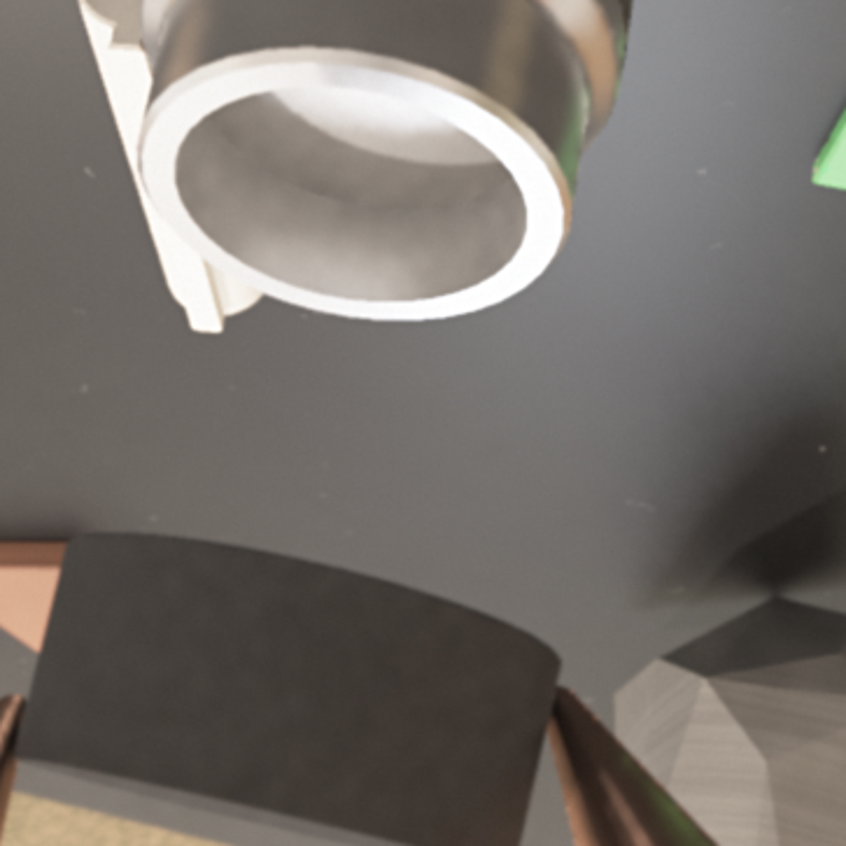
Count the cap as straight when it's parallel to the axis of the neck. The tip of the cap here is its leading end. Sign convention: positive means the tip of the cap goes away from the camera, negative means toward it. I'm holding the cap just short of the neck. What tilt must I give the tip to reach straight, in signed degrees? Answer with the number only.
11
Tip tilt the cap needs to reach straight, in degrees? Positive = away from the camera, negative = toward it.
+11°
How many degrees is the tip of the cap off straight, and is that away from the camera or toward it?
11°, toward the camera
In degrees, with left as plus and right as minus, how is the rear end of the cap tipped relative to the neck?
+3°
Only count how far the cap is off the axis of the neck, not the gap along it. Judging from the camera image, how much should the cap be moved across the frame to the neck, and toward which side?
3.6 mm toward the left
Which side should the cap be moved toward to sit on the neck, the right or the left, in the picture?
left
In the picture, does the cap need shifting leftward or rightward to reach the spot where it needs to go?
It needs shifting leftward.
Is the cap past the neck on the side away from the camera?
Yes
